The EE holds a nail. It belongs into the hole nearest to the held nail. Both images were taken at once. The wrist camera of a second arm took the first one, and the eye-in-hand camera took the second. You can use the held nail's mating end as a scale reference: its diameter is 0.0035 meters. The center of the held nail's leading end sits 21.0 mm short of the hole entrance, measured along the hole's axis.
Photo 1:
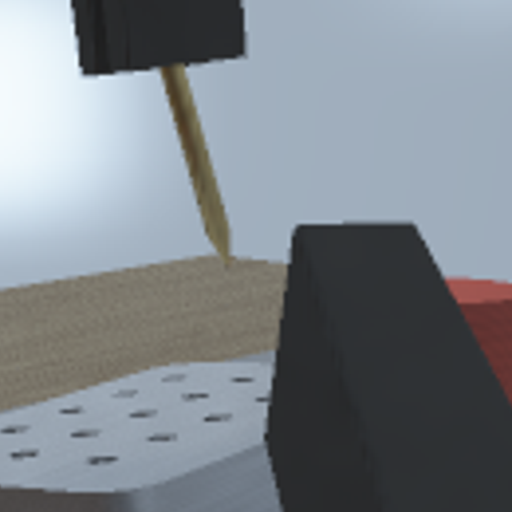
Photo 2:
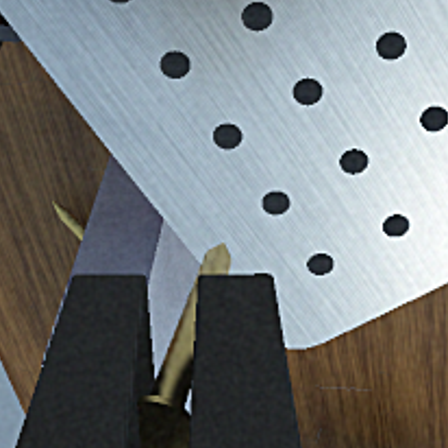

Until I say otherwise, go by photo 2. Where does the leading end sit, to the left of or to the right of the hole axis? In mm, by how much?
left, 0.1 mm
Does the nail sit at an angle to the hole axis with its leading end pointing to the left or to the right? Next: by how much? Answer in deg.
right, 7.3°
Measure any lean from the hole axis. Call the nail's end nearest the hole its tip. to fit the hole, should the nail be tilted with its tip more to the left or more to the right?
left
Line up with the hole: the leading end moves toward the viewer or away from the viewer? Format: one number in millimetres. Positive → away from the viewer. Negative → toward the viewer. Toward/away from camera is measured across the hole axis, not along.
-4.0
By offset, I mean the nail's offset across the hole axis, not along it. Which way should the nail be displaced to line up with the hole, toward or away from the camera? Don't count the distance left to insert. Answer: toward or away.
toward
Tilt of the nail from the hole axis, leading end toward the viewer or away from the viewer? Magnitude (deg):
away, 12.5°
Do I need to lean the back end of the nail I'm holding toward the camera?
No.
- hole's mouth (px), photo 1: (218, 417)
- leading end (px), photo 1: (227, 265)
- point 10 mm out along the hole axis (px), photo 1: (209, 347)
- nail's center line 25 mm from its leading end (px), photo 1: (180, 98)
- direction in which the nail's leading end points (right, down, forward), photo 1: [0.29, 0.94, 0.17]
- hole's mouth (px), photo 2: (227, 136)
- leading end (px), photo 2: (223, 244)
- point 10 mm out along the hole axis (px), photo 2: (226, 172)
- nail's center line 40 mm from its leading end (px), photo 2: (164, 409)
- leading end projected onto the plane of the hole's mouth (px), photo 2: (225, 160)
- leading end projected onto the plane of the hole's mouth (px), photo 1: (244, 413)
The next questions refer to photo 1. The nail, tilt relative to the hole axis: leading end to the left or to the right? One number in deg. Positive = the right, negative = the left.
8.9
